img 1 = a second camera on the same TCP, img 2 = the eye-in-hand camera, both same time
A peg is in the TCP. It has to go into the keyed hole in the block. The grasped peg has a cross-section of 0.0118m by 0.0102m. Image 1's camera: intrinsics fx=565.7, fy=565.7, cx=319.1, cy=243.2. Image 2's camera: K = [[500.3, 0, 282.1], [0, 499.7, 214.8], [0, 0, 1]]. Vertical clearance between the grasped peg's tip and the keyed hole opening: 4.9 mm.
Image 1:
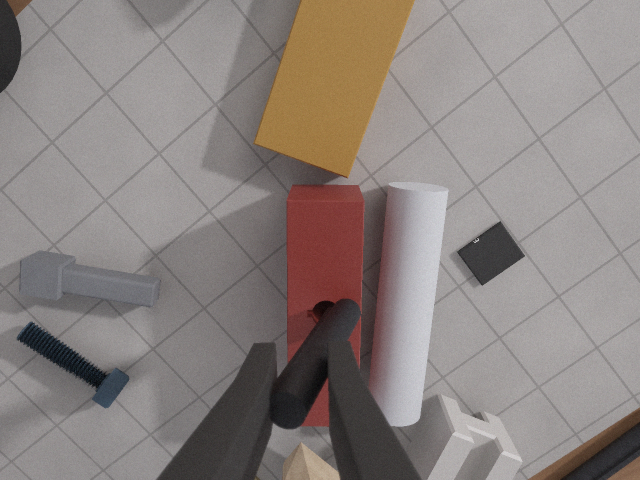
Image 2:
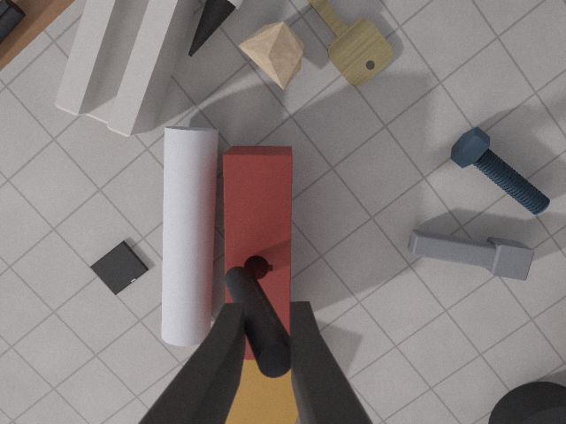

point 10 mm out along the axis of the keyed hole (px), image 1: (325, 324)
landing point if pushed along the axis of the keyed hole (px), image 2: (238, 274)
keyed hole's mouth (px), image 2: (256, 267)
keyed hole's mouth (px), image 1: (325, 314)
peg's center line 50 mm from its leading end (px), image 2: (262, 332)
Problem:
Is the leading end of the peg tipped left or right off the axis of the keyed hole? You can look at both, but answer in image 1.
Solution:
right
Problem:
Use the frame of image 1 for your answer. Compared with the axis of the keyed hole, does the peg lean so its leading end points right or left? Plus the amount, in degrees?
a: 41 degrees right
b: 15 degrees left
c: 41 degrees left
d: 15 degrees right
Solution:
d
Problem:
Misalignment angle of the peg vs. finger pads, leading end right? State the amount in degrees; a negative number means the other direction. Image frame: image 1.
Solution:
15
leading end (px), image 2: (237, 278)
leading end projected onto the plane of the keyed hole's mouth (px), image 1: (346, 306)
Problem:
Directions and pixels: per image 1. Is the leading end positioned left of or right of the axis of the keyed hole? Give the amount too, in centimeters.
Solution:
right, 0.8 cm
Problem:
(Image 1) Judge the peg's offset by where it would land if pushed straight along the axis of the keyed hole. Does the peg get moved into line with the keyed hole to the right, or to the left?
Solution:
left
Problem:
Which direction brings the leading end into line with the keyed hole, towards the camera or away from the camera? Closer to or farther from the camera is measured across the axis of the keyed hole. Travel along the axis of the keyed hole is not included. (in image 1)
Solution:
away
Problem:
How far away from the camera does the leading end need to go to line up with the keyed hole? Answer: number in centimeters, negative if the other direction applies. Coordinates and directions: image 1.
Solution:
0.2
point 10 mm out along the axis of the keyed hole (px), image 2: (254, 275)
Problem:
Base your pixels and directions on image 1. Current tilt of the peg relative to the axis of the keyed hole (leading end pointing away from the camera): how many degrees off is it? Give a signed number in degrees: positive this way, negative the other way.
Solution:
1
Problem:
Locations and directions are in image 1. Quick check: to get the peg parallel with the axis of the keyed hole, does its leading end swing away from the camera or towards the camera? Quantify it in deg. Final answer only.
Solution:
towards, 1 degree
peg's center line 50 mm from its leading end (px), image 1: (306, 376)
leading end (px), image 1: (346, 311)
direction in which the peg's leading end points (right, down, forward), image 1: [0.26, -0.24, 0.93]
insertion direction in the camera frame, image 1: [0.01, -0.25, 0.97]
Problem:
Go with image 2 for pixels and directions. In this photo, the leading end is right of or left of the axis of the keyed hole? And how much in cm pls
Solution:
left, 0.7 cm
